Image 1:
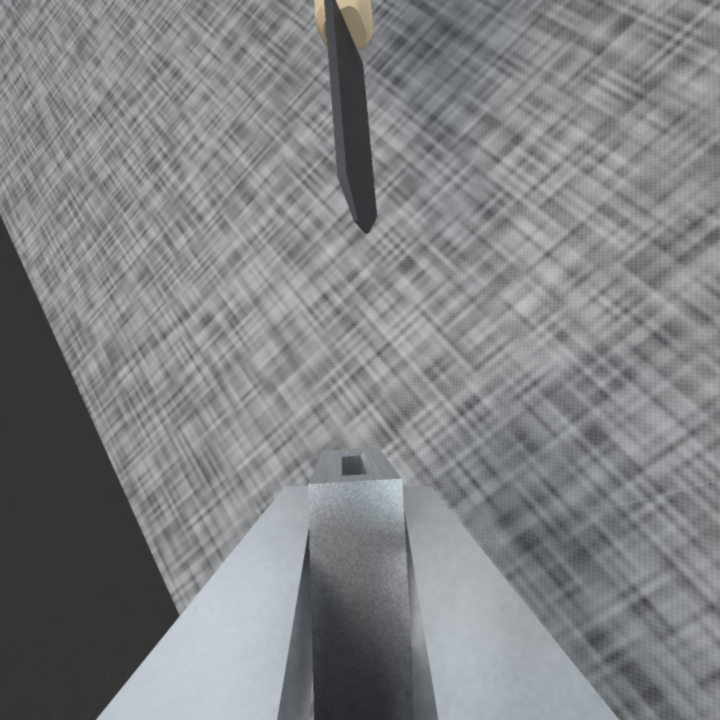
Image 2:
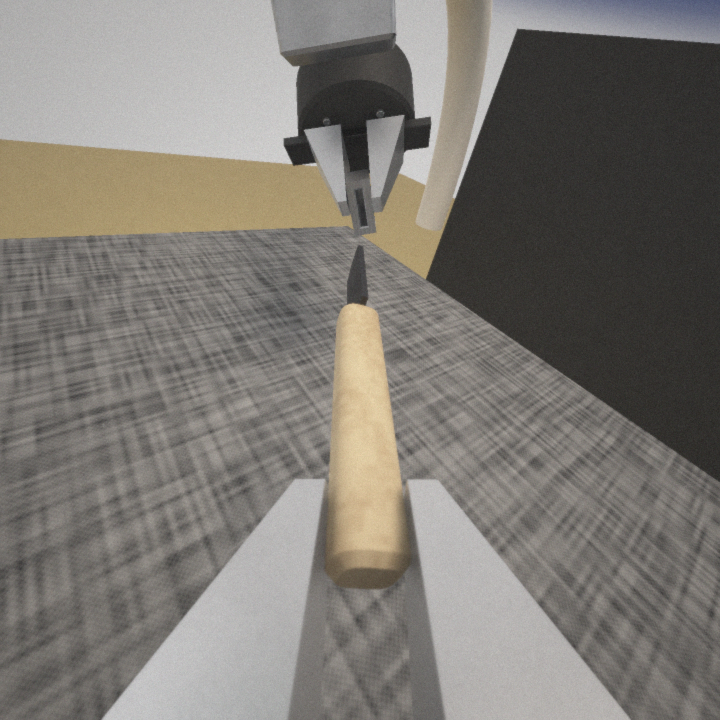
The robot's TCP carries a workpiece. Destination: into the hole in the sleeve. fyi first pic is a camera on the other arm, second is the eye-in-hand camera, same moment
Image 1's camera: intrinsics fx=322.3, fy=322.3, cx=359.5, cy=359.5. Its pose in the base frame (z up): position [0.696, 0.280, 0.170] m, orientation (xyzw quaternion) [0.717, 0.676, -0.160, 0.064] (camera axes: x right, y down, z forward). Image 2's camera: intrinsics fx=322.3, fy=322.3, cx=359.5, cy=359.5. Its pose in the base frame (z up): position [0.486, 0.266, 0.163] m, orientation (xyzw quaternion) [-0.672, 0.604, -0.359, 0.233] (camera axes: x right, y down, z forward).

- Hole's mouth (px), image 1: (352, 461)
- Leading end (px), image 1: (361, 227)
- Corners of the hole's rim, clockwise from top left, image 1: (341, 453), (360, 452), (367, 473), (340, 474)
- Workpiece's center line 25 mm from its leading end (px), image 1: (354, 141)
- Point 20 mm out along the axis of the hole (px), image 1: (348, 366)
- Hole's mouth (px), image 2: (361, 208)
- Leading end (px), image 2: (354, 258)
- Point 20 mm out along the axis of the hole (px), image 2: (361, 217)
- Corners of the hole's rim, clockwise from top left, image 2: (354, 190), (362, 189), (367, 226), (360, 227)
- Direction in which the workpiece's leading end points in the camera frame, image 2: [-0.03, -0.64, 0.77]
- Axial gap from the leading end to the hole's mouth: 57.0 mm
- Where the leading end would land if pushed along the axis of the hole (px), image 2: (356, 225)
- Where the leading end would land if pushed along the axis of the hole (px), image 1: (372, 452)
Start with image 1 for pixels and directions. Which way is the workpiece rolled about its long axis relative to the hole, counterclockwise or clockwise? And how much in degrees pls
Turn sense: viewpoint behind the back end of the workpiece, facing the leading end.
27 degrees clockwise
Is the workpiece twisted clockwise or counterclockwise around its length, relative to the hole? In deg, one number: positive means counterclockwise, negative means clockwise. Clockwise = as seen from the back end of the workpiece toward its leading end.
-27
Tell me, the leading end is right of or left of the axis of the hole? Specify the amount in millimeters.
4.6 mm right
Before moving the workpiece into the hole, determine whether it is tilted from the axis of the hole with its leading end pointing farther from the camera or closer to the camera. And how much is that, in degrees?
1 degree closer
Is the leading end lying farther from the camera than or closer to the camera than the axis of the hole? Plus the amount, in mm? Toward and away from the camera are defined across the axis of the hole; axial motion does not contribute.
9.9 mm farther
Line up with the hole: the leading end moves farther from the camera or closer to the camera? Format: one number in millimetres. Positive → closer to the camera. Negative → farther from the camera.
9.9
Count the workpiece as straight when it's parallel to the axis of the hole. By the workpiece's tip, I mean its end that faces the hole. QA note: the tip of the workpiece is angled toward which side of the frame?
Right
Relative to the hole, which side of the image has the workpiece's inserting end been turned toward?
Right
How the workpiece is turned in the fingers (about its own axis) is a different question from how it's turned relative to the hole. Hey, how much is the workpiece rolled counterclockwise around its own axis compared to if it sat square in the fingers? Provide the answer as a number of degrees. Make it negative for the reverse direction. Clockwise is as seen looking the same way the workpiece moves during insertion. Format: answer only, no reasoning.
-18
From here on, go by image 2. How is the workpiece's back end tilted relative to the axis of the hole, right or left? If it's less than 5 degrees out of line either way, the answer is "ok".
ok
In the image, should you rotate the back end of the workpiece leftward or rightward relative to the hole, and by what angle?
Leftward, 2°
